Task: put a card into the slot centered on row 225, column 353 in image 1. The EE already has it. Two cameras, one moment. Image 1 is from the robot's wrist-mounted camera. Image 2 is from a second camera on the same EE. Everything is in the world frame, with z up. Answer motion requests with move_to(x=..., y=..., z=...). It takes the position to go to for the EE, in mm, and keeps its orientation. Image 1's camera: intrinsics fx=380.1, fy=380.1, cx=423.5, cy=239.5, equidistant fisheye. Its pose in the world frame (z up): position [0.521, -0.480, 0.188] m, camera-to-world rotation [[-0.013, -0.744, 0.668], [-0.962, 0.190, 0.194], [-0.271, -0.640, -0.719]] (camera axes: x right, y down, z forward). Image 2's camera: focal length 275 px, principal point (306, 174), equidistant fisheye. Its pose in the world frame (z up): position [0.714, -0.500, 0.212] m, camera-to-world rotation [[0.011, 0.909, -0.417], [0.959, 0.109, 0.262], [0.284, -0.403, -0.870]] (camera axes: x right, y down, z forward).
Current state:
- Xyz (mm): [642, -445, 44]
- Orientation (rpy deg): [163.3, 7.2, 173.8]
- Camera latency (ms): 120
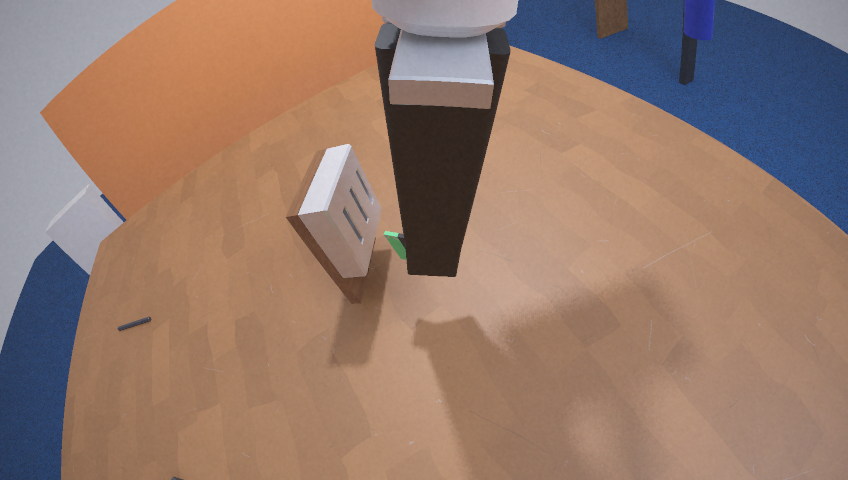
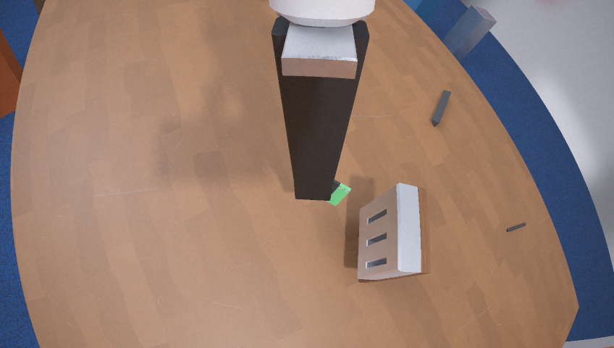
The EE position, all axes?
[642, -445, 44]
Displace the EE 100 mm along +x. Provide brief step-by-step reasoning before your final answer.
Now at [642, -445, 44]
Move by [100, 0, 0]
x: 642 + 100 = 742
y: -445 + 0 = -445
z: 44 + 0 = 44
=> move_to(x=742, y=-445, z=44)
